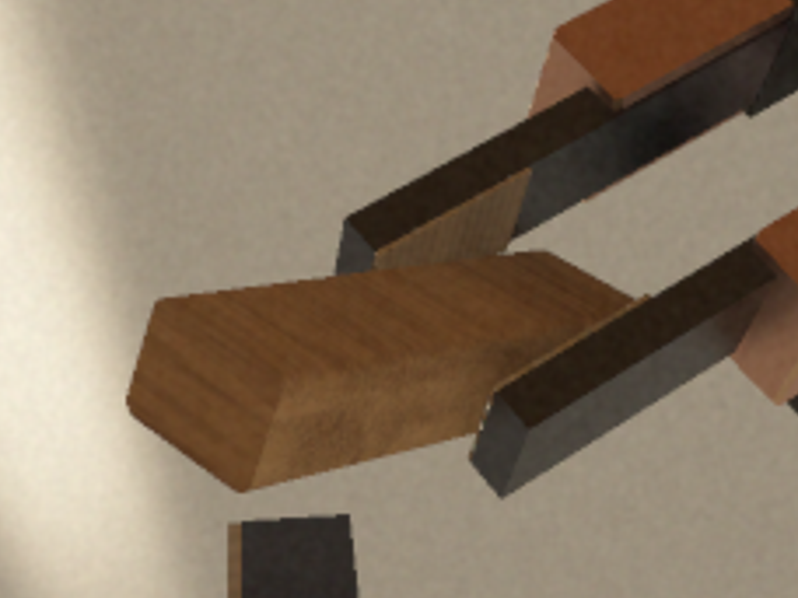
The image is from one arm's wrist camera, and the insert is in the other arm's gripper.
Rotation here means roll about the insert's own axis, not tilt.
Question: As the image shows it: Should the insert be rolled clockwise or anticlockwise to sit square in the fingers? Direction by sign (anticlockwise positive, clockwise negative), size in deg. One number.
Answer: -18
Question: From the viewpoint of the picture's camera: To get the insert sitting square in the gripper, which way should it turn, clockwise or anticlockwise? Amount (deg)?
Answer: 18° clockwise
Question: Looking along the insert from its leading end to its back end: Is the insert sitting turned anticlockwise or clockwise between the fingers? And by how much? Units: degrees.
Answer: 18° anticlockwise
